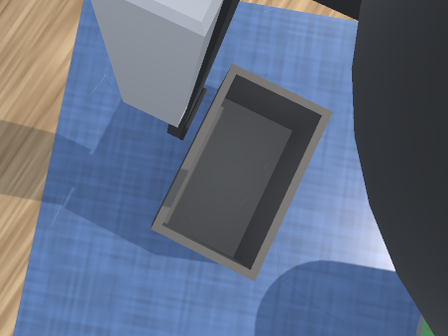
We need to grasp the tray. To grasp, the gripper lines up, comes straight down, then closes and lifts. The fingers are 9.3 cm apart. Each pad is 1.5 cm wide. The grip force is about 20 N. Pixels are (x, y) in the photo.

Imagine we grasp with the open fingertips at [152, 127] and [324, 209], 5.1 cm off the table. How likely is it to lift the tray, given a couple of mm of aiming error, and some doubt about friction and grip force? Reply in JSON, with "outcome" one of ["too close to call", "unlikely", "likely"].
{"outcome": "likely"}
